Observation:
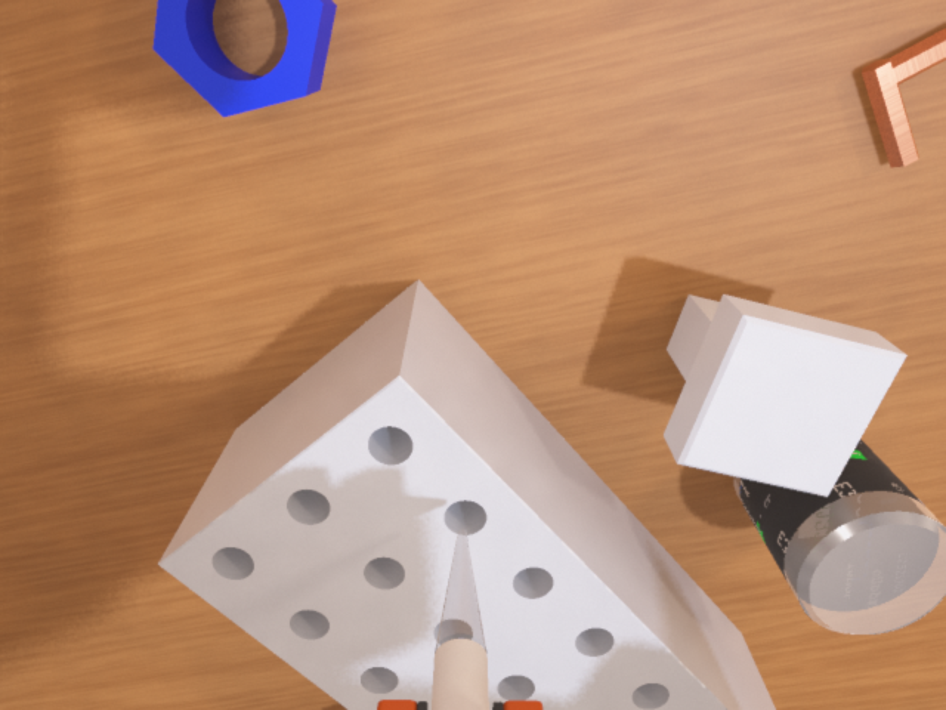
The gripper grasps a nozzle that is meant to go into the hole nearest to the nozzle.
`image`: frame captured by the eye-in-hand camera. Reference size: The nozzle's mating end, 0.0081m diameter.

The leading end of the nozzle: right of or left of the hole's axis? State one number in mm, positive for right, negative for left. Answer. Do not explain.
-0.6
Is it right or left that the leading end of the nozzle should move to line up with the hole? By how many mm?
right, 0.6 mm
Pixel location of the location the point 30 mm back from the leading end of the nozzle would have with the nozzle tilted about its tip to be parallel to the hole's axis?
[460, 657]
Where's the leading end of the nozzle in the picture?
[462, 531]
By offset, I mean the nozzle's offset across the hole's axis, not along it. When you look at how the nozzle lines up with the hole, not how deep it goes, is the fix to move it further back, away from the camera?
Yes
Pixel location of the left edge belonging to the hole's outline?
[443, 517]
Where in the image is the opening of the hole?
[465, 518]
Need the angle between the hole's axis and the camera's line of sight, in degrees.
38°
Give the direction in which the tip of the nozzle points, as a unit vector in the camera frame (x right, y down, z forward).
[-0.01, -0.42, 0.91]
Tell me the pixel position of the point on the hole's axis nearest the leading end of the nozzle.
[465, 551]
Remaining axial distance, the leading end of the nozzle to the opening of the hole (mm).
10.3 mm
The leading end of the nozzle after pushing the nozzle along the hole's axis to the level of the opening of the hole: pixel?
[462, 499]
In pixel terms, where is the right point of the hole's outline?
[486, 518]
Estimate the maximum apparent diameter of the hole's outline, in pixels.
43 px
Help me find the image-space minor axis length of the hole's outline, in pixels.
35 px
